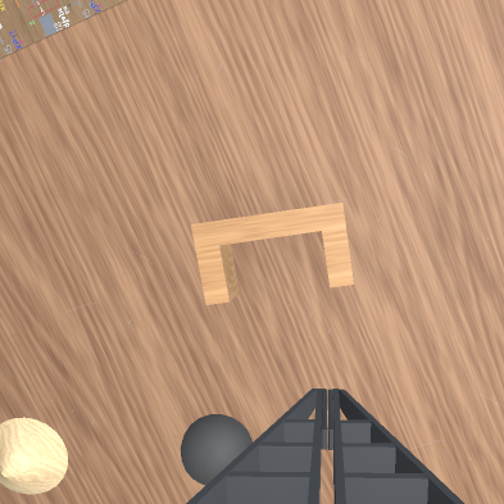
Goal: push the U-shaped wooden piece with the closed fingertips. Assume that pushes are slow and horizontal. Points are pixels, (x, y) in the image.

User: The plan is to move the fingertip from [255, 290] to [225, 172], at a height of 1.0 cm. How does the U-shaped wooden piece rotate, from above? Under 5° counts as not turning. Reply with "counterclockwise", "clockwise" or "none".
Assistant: clockwise
